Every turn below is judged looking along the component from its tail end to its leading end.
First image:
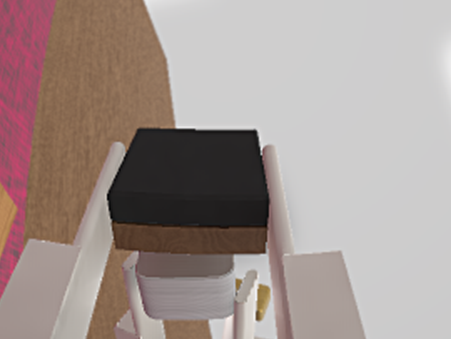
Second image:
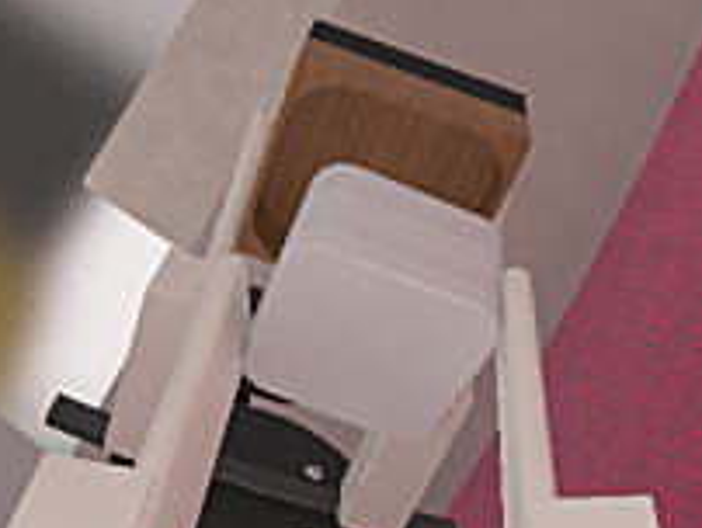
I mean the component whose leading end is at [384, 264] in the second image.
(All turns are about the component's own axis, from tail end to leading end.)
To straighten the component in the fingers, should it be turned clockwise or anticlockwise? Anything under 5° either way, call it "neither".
anticlockwise
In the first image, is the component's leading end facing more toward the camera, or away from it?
toward
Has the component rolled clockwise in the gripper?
yes
